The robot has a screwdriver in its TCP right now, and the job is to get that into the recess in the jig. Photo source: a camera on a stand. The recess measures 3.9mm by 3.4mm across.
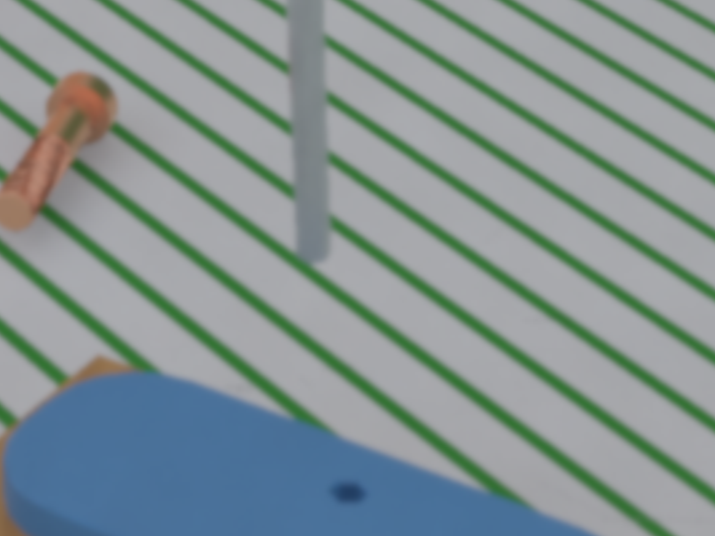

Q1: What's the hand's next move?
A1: Swing the screwdriver's back end 4° right, pivoting on its tip. Turn it 11° clockwise, as seen from its back end. Move the screwdriver 5 mm right and 3 mm closer to the camera. Then slide it straight in.

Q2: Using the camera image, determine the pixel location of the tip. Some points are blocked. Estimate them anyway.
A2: (313, 256)

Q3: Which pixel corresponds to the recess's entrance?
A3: (349, 491)

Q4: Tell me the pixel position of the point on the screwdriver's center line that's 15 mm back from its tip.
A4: (309, 126)

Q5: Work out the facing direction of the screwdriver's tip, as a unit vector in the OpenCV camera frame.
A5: [0.06, 0.79, 0.61]

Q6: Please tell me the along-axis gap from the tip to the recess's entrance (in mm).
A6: 27

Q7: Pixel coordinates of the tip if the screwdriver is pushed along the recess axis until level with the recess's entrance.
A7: (304, 473)
